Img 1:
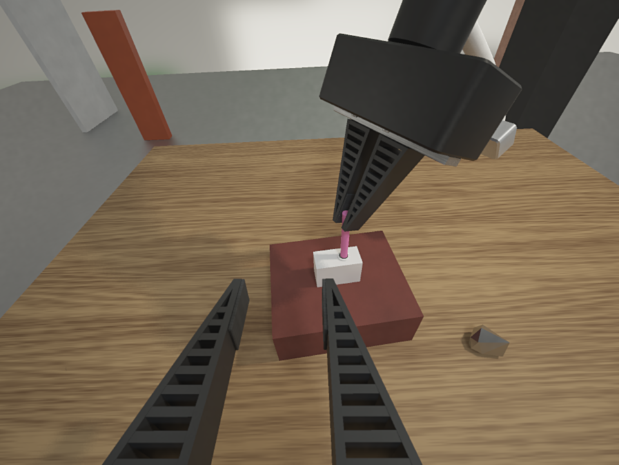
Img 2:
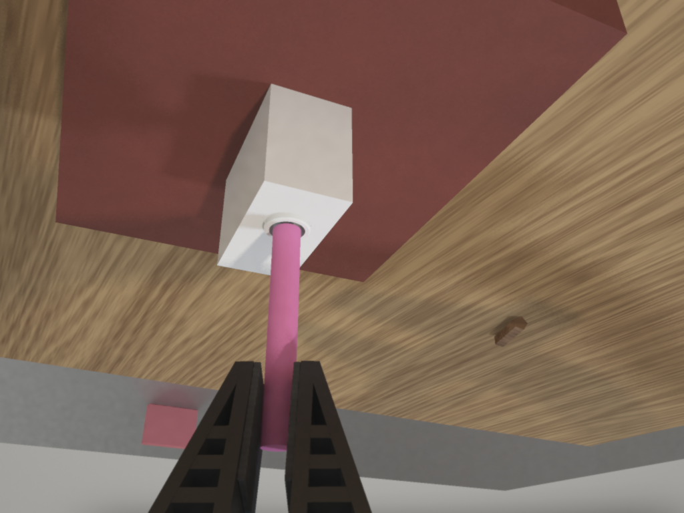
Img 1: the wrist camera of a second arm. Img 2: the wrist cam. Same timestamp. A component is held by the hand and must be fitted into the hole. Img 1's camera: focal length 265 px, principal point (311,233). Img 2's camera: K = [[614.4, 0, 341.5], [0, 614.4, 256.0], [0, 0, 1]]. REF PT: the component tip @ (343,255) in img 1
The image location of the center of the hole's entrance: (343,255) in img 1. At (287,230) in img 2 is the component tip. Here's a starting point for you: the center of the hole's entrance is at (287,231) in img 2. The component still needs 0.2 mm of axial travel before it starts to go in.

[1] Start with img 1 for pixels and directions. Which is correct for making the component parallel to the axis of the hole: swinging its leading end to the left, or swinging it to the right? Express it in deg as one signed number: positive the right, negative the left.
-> 0
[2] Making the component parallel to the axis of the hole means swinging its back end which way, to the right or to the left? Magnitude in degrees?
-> 0°
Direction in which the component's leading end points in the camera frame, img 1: [0.04, 0.72, 0.70]
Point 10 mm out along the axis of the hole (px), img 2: (285,263)
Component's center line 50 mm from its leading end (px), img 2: (278,417)
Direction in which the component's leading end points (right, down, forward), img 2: [0.00, -0.88, 0.48]
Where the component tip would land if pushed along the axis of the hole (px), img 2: (287,230)
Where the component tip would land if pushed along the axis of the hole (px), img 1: (343,255)
